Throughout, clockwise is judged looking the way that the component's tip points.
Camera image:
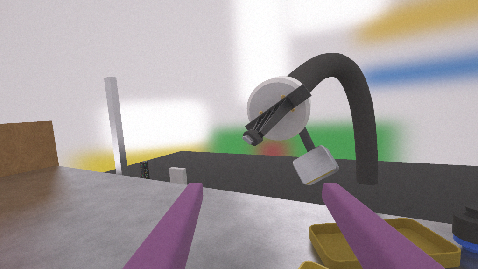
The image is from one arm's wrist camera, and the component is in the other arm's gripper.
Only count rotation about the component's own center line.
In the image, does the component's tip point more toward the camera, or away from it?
toward
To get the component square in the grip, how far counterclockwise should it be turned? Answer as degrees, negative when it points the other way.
18.6
